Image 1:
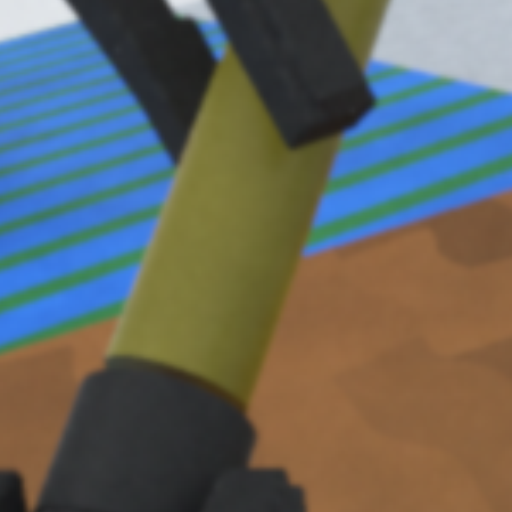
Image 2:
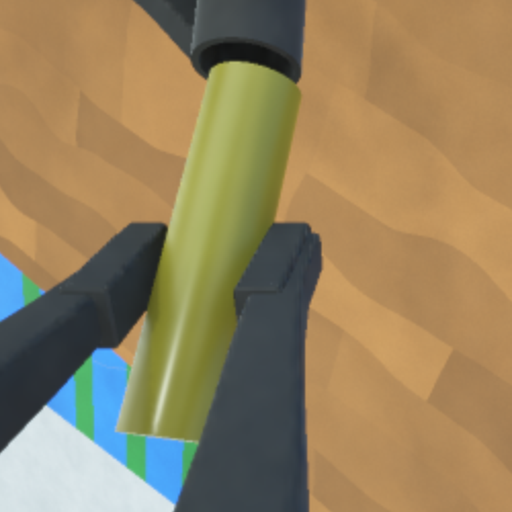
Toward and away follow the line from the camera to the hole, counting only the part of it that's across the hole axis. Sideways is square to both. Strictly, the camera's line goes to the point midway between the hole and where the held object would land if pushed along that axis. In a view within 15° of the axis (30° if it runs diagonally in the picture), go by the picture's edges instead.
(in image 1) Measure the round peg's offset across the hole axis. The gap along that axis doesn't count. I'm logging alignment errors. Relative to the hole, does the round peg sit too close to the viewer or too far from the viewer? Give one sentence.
It sits too far from the viewer.

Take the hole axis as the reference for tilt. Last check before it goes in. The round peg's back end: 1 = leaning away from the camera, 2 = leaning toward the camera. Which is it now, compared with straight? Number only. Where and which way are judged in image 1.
2
